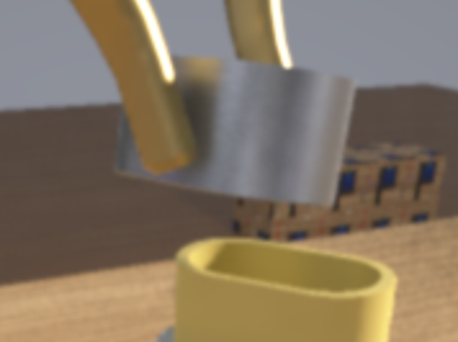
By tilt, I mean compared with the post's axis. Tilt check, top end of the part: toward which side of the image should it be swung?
Left

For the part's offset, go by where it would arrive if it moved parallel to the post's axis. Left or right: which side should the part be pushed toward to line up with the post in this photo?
right

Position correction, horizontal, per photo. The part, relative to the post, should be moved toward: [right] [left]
Right

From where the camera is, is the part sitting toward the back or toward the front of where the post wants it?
back

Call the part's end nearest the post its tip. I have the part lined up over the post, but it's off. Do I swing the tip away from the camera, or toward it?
Away from the camera.

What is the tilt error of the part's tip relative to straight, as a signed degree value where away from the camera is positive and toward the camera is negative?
-10°

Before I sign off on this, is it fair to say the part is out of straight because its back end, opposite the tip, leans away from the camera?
Yes
